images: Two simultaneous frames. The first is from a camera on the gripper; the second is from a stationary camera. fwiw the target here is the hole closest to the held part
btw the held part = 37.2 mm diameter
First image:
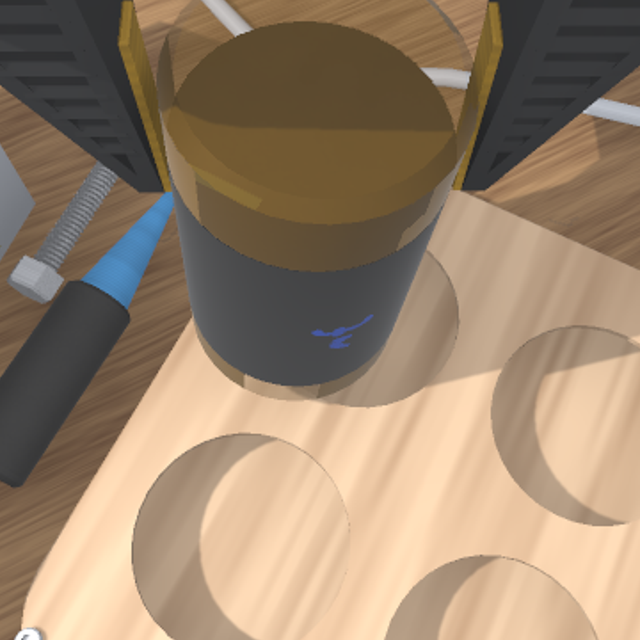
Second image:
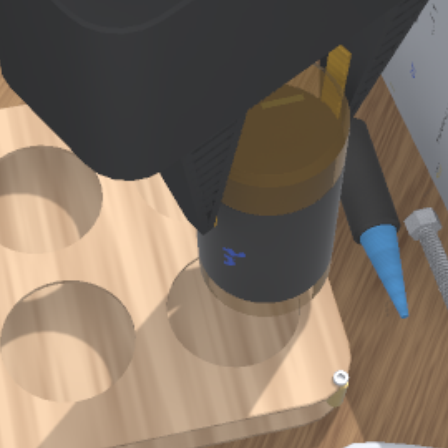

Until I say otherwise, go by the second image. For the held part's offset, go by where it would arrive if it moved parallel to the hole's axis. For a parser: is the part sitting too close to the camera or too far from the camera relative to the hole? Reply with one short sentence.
It is too far from the camera.
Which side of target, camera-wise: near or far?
Far.
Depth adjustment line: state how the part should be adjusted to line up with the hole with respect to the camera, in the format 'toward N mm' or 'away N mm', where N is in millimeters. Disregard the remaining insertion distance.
toward 11 mm
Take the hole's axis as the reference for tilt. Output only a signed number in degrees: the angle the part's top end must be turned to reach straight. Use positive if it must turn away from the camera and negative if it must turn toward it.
3
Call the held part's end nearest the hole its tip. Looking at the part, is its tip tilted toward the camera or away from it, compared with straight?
away
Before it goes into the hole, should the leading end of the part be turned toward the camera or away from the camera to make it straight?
toward
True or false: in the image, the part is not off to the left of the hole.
True
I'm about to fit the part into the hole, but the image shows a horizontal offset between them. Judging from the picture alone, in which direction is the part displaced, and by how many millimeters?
Right, 7 mm.
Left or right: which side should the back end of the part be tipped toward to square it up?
Right
